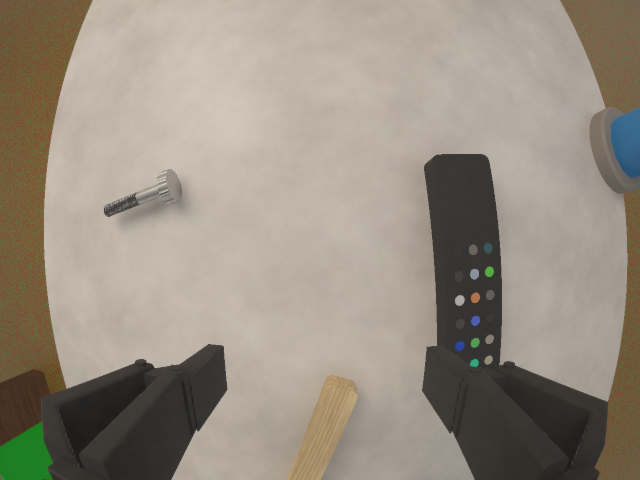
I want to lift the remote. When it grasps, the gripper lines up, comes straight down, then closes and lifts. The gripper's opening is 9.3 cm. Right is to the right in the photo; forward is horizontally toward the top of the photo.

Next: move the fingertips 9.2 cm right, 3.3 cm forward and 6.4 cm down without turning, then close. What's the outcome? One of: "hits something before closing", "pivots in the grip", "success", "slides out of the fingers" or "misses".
success

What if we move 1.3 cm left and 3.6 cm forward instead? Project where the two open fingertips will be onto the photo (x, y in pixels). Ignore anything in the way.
[195, 293] and [402, 296]

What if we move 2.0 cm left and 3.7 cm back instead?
[197, 425] and [377, 435]

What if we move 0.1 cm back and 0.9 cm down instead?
[231, 362] and [418, 363]

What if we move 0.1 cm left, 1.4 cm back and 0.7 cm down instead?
[229, 388] and [415, 389]
